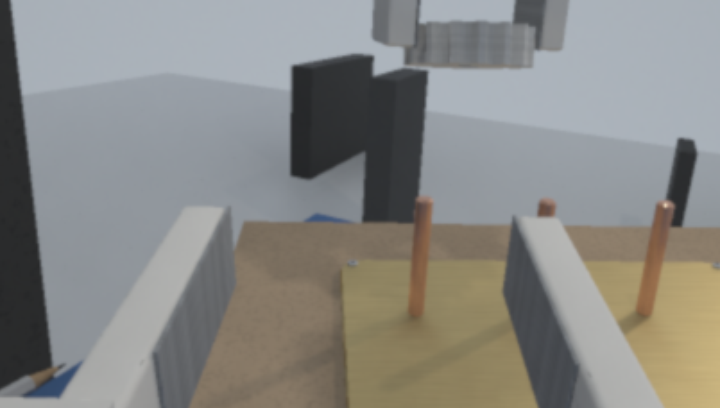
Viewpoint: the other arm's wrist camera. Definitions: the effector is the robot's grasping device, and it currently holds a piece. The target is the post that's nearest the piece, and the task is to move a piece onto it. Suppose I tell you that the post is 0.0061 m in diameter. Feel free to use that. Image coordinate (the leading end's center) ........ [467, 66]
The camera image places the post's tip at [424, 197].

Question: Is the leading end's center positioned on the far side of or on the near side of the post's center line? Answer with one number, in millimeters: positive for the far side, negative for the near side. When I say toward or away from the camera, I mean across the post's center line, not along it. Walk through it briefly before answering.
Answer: Leading end at [467, 66], post at [424, 197]
Gap along the axis ≈ 46.6 mm
Pushed straight on, it lands at [455, 196]
Its miss has a component of 3.7 px to the far side
Scale that way ≈ 0.98 px/mm
Offset = 3.7 / 0.98 = 3.8 mm
Answer: 3.8
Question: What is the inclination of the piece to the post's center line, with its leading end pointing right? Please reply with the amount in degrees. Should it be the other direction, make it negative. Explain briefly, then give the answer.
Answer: Leading end at [467, 66]
10 mm back along its center line: [468, 35]
If it were straight, that would be at [470, 35]
The difference has a component of 1.7 px left
At about 3.05 px/mm, that's 1.7 / 3.05 = 0.6 mm
Its upper end leans asin(0.6 / 10) = 3° that way, so its leading end points right
Answer: 3
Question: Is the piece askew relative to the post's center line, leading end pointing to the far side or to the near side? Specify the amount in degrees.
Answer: near side, 10 deg
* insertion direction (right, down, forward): [-0.06, 0.96, 0.27]
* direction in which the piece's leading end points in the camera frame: [-0.02, 1.00, 0.10]
